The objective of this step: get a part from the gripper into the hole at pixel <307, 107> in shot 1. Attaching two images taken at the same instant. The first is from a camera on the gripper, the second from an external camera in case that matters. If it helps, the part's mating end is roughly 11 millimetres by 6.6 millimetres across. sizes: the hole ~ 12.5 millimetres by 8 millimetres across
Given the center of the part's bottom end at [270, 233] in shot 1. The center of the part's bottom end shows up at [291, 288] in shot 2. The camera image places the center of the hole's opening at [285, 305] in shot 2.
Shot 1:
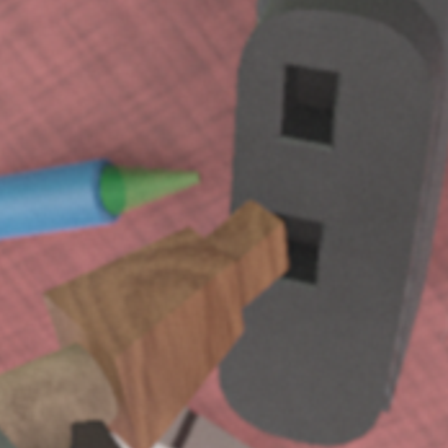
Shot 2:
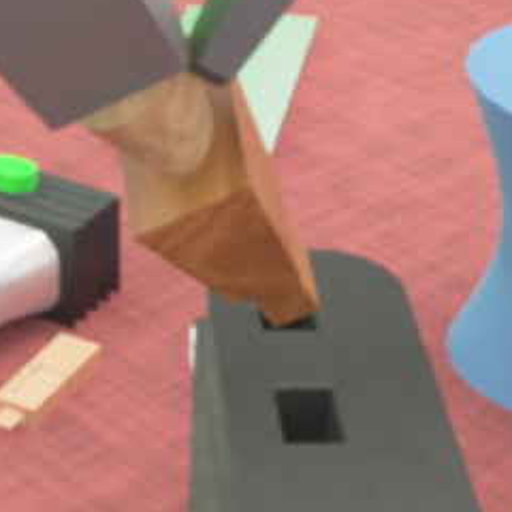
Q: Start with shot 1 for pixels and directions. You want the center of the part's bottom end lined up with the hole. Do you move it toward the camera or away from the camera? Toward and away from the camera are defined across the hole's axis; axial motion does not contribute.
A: toward
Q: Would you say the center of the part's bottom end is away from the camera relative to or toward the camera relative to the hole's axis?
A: away
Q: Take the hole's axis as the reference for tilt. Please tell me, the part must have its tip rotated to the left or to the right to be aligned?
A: To the left.
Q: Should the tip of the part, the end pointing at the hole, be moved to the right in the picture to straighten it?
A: No
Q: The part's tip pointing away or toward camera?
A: toward
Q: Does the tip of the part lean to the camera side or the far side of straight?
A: It leans to the camera side, by 26°.
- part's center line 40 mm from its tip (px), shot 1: [62, 406]
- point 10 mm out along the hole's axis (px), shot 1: [292, 142]
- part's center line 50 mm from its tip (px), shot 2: [112, 40]
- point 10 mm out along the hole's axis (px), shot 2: [289, 245]
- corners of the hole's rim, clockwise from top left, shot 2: [253, 283], [306, 282], [318, 328], [262, 328]
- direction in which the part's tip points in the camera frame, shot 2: [0.45, 0.51, 0.73]
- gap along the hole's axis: 12.1 mm
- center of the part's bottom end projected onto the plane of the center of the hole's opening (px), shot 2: [285, 362]
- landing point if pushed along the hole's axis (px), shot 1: [289, 188]
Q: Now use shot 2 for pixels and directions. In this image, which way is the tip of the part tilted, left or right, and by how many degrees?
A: Right, 26 degrees
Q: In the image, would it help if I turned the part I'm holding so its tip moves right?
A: No
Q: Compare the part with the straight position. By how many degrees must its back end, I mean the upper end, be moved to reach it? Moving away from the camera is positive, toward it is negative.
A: +23°
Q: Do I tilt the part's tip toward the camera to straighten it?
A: Yes.
